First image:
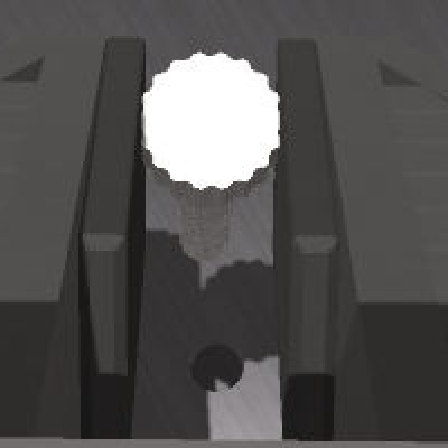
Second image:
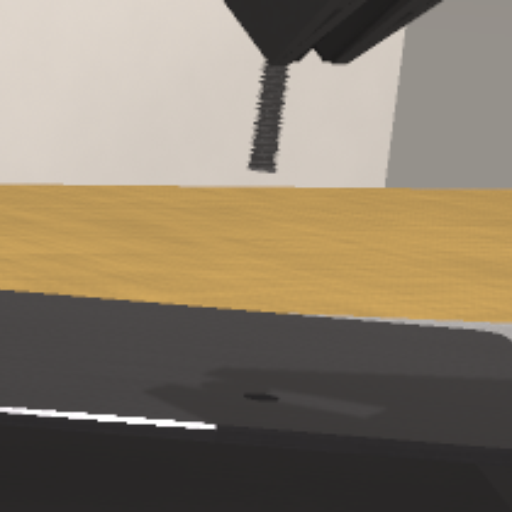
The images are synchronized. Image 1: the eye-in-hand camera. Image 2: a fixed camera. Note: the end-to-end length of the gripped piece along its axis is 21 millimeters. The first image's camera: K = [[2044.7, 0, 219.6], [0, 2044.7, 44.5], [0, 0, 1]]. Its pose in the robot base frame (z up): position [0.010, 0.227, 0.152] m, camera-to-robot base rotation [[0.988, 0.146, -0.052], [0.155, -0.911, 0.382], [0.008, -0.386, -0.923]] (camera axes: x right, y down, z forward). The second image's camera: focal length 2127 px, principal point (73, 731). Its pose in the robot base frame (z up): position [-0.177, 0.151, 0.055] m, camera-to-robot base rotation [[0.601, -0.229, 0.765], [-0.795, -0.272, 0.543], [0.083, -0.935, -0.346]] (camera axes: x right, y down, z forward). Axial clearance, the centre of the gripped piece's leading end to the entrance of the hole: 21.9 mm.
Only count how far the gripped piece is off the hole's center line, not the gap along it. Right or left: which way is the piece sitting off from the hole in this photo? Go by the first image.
left
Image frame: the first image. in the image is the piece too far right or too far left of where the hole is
too far left
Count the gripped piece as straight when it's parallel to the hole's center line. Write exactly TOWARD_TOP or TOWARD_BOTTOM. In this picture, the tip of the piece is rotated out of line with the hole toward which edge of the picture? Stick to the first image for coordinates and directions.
TOWARD_TOP
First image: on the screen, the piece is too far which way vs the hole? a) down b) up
b
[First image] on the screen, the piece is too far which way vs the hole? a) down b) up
b
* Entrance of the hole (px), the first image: (217, 365)
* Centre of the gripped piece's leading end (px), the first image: (204, 238)
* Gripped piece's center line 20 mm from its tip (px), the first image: (210, 129)
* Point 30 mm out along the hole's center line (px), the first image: (220, 234)
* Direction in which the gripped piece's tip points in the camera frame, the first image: [-0.02, 0.36, 0.93]
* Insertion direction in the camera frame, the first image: [-0.01, 0.39, 0.92]
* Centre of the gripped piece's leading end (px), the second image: (261, 170)
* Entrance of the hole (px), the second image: (261, 397)
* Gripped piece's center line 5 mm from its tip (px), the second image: (269, 117)
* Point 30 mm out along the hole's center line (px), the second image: (297, 85)
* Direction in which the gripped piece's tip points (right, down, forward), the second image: [-0.11, 0.93, 0.35]
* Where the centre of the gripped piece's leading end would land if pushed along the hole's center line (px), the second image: (236, 394)
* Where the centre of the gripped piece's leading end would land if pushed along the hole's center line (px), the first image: (204, 332)
